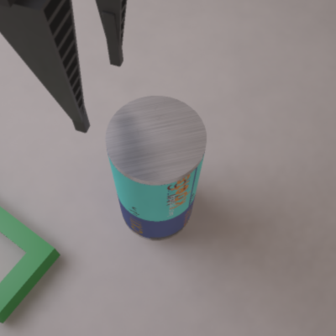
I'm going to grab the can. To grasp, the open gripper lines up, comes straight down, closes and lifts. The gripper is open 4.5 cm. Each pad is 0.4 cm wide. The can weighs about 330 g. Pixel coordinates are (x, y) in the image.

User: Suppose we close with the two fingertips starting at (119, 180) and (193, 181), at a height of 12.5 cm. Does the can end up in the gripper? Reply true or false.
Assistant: false
